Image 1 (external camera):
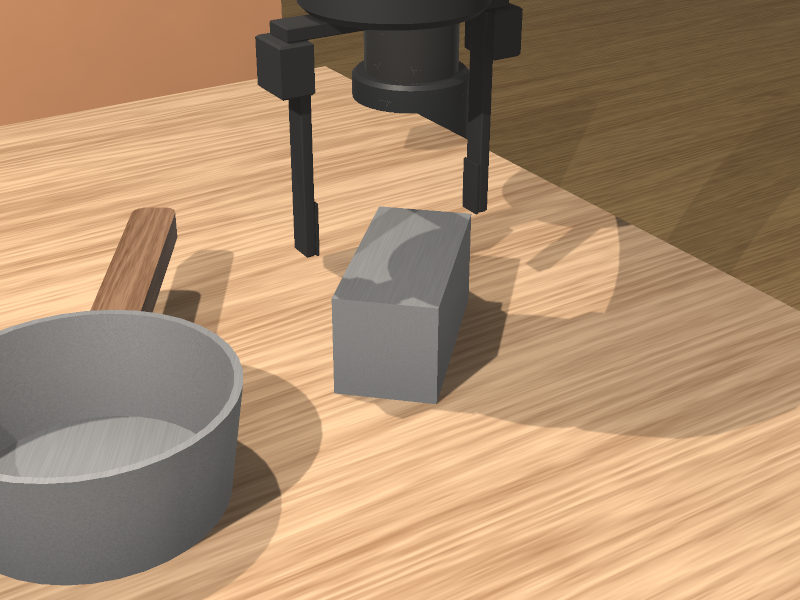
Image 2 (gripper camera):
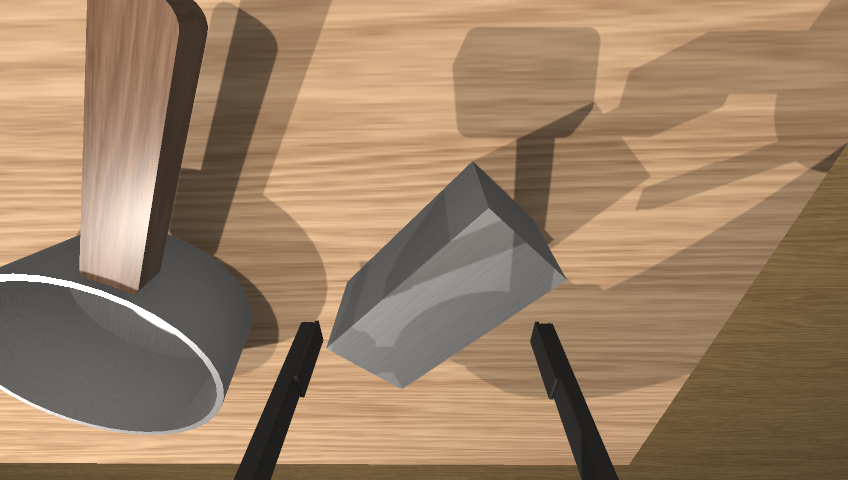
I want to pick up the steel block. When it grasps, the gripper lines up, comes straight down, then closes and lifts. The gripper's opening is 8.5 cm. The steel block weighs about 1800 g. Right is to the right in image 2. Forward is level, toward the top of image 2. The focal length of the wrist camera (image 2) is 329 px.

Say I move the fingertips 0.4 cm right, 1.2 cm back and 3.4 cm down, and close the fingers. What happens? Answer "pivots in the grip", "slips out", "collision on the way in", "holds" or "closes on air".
collision on the way in

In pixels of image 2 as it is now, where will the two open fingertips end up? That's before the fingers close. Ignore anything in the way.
(351, 294) and (518, 295)

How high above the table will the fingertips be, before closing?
2.6 cm

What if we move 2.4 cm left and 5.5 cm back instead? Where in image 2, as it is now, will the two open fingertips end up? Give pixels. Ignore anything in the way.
(292, 406) and (463, 408)

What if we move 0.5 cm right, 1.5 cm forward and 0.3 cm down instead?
(329, 297) and (550, 298)

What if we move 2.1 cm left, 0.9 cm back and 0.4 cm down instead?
(278, 337) and (476, 339)

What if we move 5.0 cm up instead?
(272, 470) and (581, 473)
